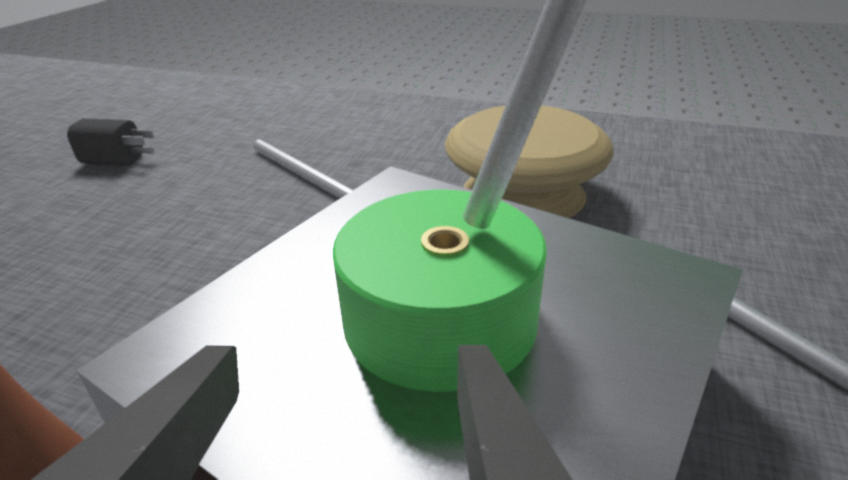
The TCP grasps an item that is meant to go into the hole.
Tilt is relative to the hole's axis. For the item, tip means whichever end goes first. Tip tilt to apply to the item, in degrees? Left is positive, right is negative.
-18°
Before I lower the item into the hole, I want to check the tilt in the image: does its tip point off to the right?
No
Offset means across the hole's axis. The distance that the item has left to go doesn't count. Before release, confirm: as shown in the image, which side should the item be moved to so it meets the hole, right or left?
Left
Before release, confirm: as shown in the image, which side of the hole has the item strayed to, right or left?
Right
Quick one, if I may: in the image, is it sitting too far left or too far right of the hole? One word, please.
right
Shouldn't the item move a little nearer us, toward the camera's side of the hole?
Yes
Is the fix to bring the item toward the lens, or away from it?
Toward the lens, 7.0 mm.
